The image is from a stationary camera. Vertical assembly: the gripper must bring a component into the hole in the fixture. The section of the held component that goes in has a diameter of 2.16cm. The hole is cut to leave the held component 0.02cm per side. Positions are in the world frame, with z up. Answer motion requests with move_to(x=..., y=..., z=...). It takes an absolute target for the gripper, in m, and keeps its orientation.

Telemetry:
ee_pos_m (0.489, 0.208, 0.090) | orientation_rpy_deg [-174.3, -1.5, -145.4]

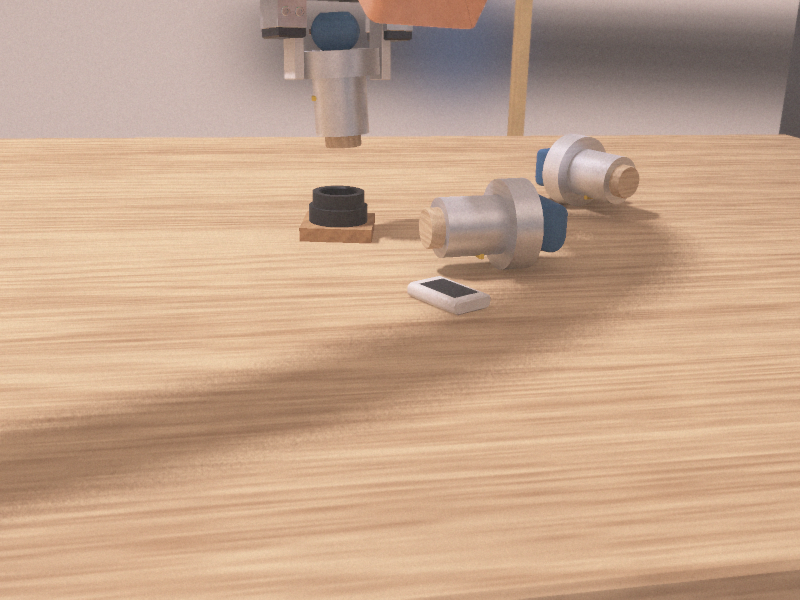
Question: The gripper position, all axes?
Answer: (0.489, 0.208, 0.090)
